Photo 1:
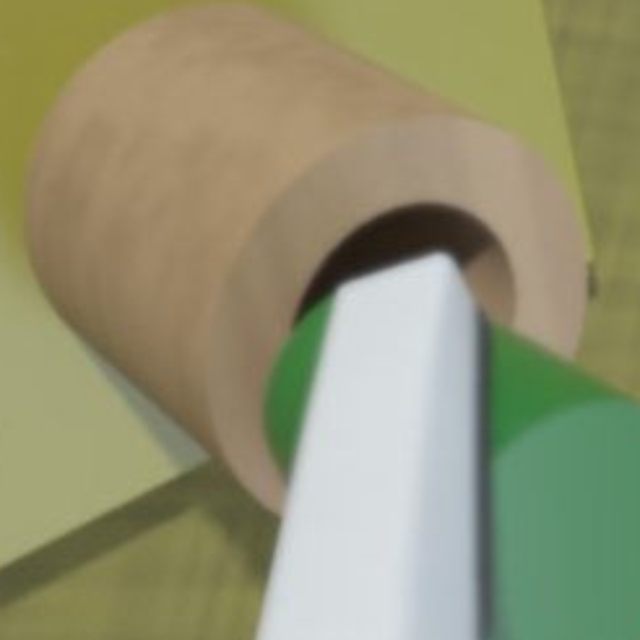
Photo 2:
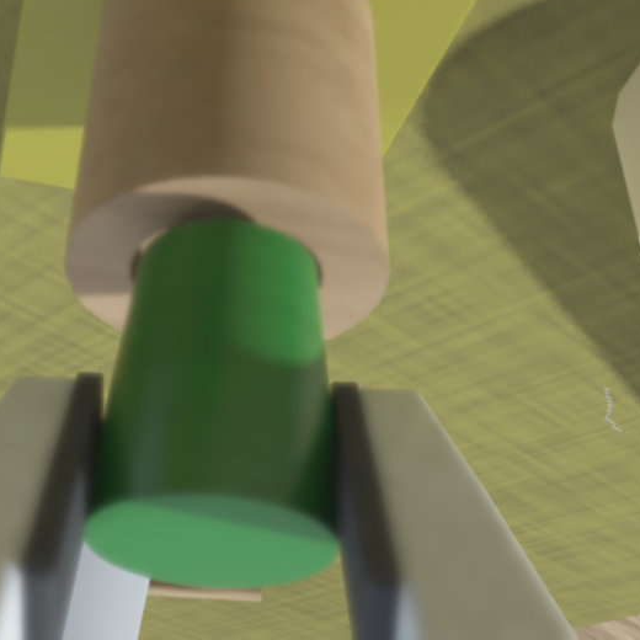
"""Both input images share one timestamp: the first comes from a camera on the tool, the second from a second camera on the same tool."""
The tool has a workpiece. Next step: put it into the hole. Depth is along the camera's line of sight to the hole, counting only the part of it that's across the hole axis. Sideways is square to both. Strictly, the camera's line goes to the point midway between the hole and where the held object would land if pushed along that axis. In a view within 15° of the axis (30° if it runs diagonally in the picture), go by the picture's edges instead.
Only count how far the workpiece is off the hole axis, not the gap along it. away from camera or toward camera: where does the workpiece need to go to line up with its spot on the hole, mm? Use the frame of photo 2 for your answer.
away from camera, 5.3 mm
